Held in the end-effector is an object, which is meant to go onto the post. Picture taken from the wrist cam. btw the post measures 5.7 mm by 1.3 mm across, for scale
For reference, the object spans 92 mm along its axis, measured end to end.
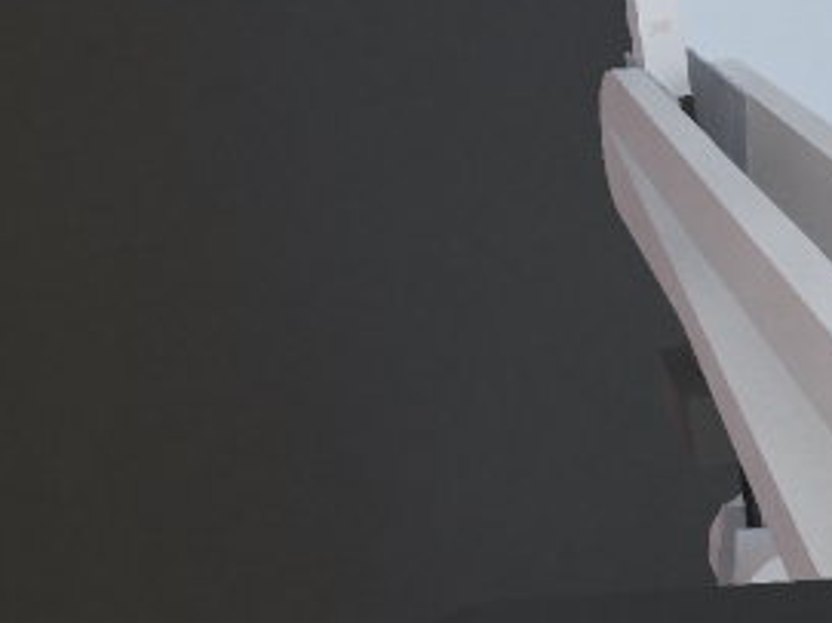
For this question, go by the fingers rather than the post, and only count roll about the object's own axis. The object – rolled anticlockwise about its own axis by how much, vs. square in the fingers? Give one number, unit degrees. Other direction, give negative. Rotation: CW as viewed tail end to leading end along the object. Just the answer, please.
0
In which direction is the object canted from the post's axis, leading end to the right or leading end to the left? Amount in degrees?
1° right
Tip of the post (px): (748, 474)
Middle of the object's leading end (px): (714, 433)
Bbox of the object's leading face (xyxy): [666, 401, 766, 467]
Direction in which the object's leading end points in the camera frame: [0.21, 0.95, 0.23]
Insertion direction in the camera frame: [0.20, 0.95, 0.24]
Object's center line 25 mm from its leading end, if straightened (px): (697, 307)
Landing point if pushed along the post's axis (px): (718, 469)
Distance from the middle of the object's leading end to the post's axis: 5.0 mm
